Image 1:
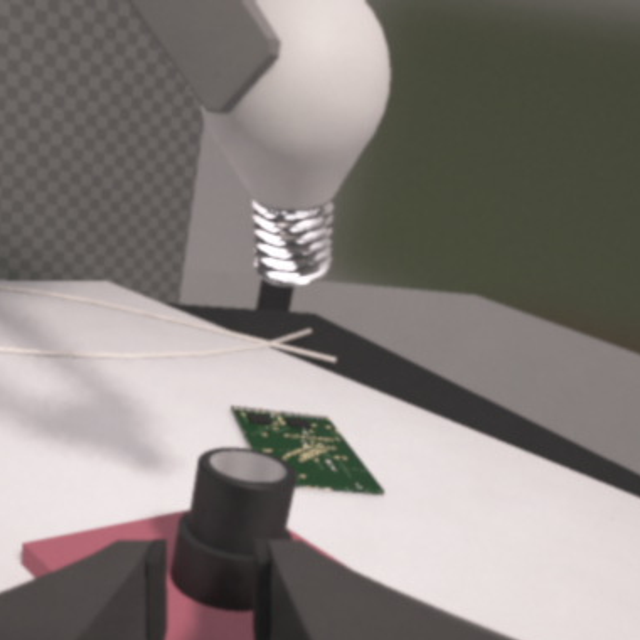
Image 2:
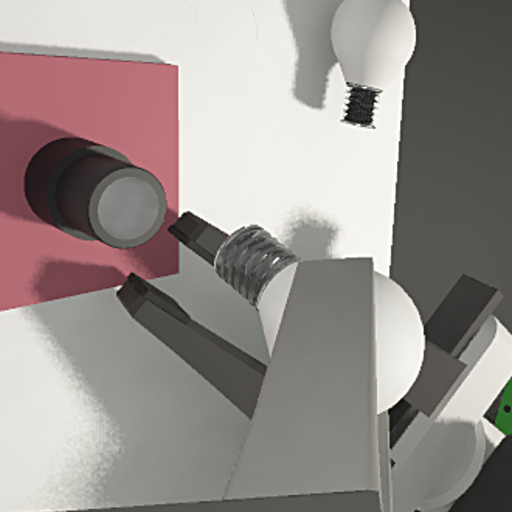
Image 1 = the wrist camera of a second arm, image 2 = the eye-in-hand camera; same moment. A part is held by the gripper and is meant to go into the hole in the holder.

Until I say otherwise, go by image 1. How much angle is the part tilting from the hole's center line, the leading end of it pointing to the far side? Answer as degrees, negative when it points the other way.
18
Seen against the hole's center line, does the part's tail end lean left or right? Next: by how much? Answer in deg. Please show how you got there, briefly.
Leading end at (293, 270)
30 mm back along its center line: (293, 92)
If it were straight, that would be at (327, 88)
The difference has a component of 32.5 px left
At about 6.16 px/mm, that's 32.5 / 6.16 = 5.3 mm
Its tail end leans asin(5.3 / 30) = 10° that way, so its leading end points right
So: left, 10°
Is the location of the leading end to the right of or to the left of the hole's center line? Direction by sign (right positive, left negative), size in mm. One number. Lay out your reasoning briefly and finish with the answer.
Leading end at (293, 270), hole at (248, 465)
Gap along the axis ≈ 39.3 mm
Pushed straight in, it lands at (255, 468)
Its miss has a component of 7.5 px right
Scale that way ≈ 4.97 px/mm
Offset = 7.5 / 4.97 = 1.5 mm
So: 1.5
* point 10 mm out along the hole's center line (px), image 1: (256, 419)
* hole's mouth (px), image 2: (129, 208)
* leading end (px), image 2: (239, 249)
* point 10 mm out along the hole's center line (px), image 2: (153, 219)
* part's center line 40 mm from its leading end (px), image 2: (379, 369)
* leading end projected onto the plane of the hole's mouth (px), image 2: (134, 205)
